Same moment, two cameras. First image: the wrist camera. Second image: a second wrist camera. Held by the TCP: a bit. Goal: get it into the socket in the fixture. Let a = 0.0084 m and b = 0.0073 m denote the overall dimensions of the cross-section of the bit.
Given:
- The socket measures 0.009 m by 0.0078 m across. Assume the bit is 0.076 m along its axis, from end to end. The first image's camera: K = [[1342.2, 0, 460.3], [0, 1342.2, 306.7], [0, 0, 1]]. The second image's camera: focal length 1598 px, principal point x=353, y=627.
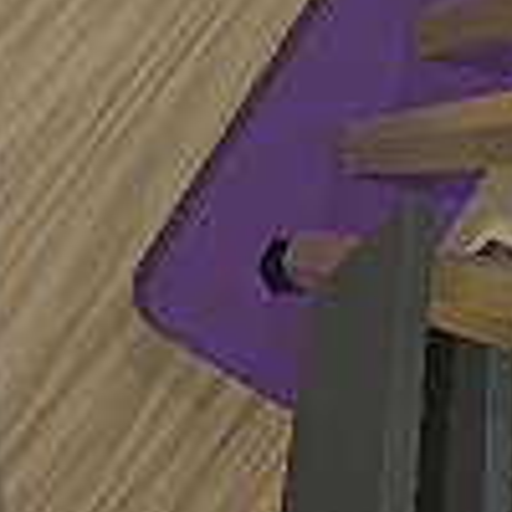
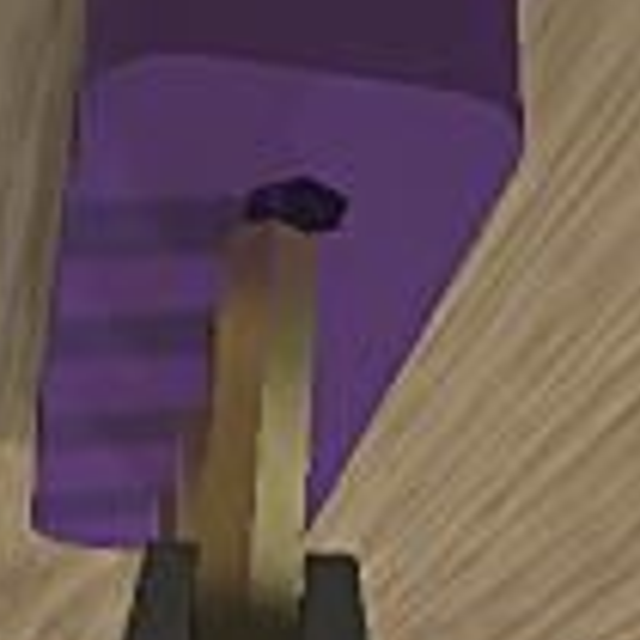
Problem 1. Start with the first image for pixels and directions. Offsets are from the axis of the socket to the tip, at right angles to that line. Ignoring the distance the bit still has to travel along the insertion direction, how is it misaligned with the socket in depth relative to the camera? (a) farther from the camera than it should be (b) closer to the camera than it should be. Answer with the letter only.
a
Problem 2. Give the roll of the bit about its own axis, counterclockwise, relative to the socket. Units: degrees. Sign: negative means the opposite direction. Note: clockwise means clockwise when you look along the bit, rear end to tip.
8
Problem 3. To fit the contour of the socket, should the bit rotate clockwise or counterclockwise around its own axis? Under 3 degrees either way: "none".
Clockwise
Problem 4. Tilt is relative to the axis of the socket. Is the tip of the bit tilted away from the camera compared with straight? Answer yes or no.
no
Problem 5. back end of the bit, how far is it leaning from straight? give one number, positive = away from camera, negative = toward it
+3°
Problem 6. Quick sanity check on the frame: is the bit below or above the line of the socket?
Above
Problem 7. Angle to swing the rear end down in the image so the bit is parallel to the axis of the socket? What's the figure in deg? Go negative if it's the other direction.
-1
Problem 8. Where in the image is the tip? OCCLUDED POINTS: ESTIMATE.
x=309, y=258
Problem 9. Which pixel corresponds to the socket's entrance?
x=288, y=267
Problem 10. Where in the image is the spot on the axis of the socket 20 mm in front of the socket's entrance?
x=329, y=275
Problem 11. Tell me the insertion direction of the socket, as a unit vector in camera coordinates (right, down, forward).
[-0.37, -0.07, 0.93]
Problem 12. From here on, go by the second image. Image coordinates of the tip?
x=272, y=244
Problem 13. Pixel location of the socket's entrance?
x=296, y=208
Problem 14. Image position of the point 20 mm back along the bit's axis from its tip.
x=257, y=471
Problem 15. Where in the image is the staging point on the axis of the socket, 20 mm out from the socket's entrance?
x=295, y=438
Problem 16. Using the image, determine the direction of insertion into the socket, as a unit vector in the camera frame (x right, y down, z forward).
[-0.01, -0.95, 0.32]
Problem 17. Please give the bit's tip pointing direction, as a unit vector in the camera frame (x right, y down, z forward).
[0.04, -0.94, 0.33]
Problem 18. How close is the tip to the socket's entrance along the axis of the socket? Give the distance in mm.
1.9 mm
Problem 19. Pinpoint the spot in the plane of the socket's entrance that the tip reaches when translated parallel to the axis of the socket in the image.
x=273, y=223
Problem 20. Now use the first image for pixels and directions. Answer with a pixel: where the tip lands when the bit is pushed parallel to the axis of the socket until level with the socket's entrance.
x=306, y=258
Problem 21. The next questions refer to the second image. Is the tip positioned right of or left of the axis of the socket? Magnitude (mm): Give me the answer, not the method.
1.8 mm left
